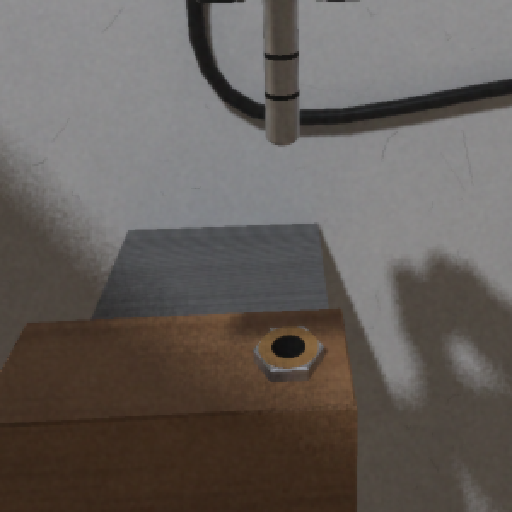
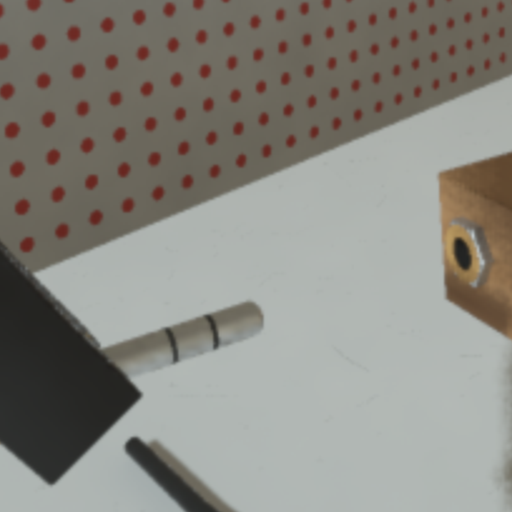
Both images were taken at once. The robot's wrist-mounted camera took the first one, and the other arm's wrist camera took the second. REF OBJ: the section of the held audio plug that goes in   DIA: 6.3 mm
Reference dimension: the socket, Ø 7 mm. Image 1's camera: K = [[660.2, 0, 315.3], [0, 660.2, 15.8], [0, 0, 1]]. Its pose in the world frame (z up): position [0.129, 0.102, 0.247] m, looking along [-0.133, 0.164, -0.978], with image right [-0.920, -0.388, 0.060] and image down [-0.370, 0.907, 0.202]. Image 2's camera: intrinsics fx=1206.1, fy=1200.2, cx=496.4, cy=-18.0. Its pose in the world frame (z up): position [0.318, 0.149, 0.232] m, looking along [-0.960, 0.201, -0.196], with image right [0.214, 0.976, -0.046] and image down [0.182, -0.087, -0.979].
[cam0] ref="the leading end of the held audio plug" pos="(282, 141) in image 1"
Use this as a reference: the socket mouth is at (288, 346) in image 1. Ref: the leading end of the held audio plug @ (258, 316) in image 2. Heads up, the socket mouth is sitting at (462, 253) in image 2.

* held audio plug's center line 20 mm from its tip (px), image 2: (151, 351)
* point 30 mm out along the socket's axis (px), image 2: (331, 297)

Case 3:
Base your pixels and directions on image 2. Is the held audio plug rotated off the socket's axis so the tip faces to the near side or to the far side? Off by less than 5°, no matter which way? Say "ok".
ok

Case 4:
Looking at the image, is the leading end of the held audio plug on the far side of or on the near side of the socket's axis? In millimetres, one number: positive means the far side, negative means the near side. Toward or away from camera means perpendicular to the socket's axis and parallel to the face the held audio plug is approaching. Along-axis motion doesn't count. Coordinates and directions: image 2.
-1.0

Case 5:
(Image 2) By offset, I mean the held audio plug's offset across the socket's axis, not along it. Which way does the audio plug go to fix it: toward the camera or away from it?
Away from the camera, 1.0 mm.
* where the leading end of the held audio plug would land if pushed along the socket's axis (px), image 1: (286, 351)
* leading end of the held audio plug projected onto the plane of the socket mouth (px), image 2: (462, 248)
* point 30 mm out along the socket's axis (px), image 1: (286, 210)
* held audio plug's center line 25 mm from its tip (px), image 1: (280, 10)
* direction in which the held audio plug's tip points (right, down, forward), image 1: [0.01, 0.98, 0.20]

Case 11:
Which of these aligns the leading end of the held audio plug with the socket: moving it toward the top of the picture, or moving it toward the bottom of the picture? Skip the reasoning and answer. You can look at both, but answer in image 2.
down

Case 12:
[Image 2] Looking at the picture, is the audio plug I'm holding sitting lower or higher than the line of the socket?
higher
